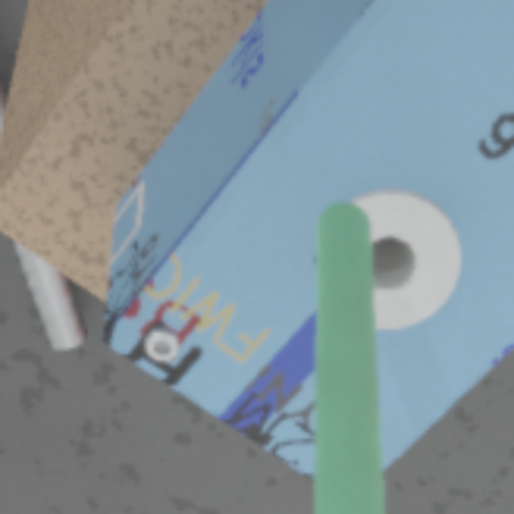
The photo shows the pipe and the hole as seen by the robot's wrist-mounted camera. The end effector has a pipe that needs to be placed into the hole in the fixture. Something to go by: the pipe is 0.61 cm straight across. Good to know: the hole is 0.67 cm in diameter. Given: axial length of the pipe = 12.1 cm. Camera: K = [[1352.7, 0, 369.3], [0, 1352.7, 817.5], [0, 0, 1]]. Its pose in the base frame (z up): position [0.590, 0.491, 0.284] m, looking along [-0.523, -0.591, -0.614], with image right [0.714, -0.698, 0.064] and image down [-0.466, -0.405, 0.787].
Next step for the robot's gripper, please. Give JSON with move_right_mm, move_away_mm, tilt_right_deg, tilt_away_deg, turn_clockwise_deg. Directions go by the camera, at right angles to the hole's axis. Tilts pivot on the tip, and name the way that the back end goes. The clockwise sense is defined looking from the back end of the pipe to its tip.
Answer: {"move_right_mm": 4.6, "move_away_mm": 10.8, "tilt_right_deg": 2, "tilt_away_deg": 2, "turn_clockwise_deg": 0}
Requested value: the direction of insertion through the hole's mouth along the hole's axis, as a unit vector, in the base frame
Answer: [0.00, 0.00, -1.00]
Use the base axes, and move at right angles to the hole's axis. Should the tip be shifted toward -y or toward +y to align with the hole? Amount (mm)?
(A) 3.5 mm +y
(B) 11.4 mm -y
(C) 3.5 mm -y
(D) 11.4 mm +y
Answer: B
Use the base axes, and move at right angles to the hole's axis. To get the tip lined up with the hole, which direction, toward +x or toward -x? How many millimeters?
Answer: 3.0 mm -x
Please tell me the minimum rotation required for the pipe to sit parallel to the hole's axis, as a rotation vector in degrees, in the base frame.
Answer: [3, 0, 0]
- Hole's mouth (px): (388, 264)
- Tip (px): (344, 228)
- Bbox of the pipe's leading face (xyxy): [316, 201, 371, 255]
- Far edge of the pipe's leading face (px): (347, 255)
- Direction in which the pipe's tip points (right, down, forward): [-0.02, -0.77, 0.64]
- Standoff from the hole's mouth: 10.2 mm
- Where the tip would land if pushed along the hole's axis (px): (339, 182)
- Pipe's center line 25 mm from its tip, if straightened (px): (357, 359)
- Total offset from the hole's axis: 11.8 mm
